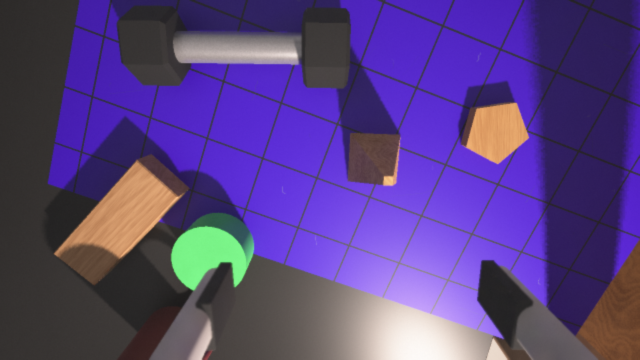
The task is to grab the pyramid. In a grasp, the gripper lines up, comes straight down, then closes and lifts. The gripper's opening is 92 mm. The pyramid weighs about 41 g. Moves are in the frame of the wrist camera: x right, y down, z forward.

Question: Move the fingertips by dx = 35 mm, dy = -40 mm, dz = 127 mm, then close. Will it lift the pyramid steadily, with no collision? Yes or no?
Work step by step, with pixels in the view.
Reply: Open fingertips: (323, 178) and (449, 177)
Their height above the table: 74 mm
Way in: clear.
The fingers overlap it by 7 mm from their tips.
Width at the pads: 10 mm
Once gripped, the pads press on it about 15° from head-on.
Weight: about 41 g
Center of mass: (377, 163), 0 mm horizontally from the middle of where it's gripped
The pads can hold that.
Answer: Yes

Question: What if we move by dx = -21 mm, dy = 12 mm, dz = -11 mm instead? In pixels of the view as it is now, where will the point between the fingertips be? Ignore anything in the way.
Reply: (298, 324)

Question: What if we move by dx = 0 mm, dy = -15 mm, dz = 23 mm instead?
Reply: (350, 233)
